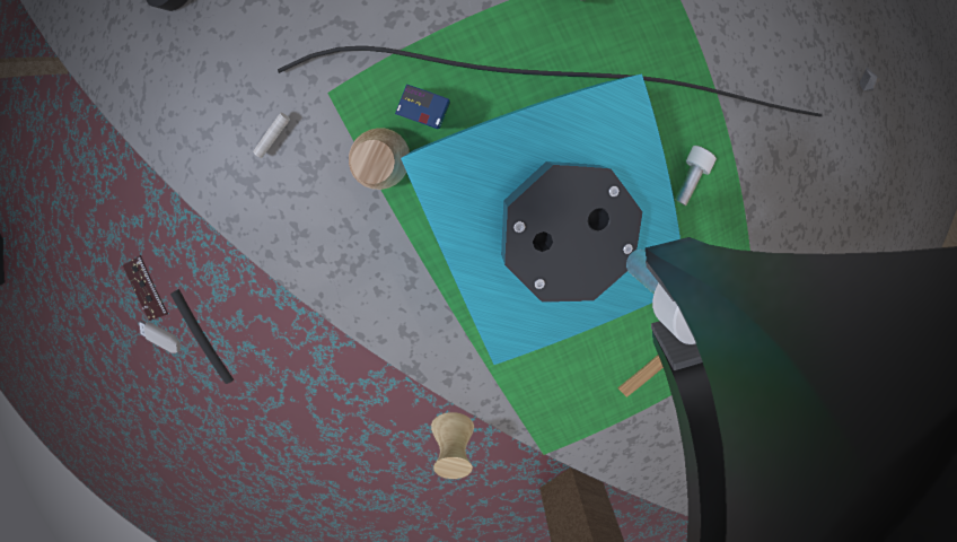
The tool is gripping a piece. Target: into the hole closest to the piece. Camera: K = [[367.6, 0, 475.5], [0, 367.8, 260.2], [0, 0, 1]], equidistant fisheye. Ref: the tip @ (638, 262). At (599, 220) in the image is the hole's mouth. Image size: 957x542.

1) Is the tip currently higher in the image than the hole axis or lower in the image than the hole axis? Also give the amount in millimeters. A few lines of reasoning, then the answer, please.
Tip at (638, 262), hole at (599, 220)
Gap along the axis ≈ 46.7 mm
Pushed straight in, it lands at (591, 224)
Its miss has a component of 4.2 px down in the image
Scale that way ≈ 2.18 px/mm
Offset = 4.2 / 2.18 = 1.9 mm
=> 1.9 mm lower

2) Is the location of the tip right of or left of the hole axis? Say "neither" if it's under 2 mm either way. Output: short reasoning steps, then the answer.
Tip at (638, 262), hole at (599, 220)
Gap along the axis ≈ 46.7 mm
Pushed straight in, it lands at (591, 224)
Its miss has a component of 7.1 px left
Scale that way ≈ 2.06 px/mm
Offset = 7.1 / 2.06 = 3.4 mm
=> left

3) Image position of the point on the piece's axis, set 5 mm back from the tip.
(645, 267)

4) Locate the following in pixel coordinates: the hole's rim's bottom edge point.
(598, 231)

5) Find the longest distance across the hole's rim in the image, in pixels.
23

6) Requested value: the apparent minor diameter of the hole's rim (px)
20

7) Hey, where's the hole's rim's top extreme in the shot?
(600, 208)

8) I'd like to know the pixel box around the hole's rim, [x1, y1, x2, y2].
[588, 208, 609, 231]

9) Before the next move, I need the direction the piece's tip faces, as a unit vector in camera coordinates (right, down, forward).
[-0.05, -0.32, 0.95]

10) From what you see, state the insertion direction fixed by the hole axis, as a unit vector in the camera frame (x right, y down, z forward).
[-0.05, -0.36, 0.93]

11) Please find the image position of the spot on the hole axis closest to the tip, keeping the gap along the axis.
(648, 257)

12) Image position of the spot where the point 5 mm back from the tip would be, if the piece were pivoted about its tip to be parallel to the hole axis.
(645, 268)
